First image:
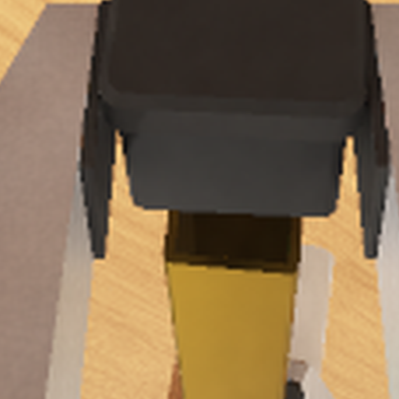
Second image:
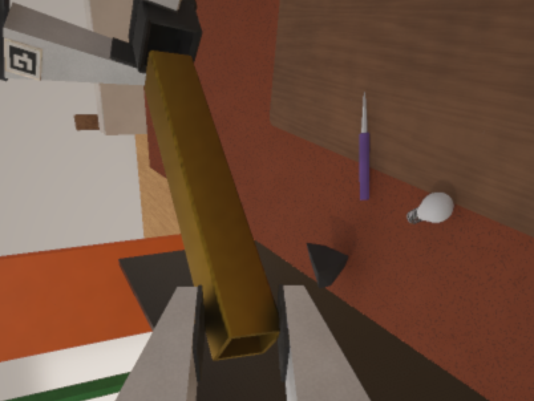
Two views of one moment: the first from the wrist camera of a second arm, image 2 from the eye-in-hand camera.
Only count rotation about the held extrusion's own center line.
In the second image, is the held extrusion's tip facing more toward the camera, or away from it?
Away
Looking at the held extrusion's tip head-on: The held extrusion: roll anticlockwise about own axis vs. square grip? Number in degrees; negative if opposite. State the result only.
+19
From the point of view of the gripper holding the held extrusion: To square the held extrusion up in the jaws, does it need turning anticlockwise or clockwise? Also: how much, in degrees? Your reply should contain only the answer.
19° anticlockwise
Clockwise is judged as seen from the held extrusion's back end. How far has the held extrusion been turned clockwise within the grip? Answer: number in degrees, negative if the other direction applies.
+19
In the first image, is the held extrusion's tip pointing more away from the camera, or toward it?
Toward
